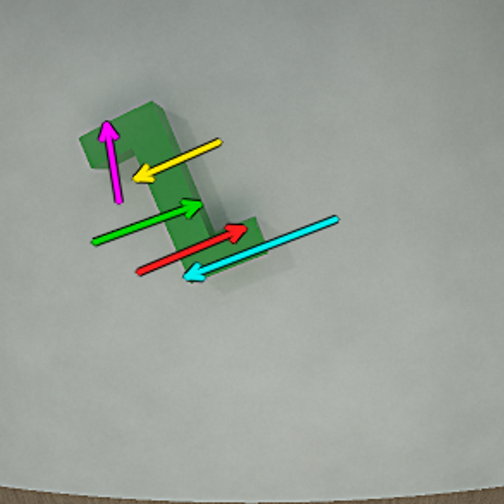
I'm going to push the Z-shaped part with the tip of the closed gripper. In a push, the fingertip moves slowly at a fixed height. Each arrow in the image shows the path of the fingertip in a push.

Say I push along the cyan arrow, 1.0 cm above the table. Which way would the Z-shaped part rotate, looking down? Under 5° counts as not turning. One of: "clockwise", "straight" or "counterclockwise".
clockwise
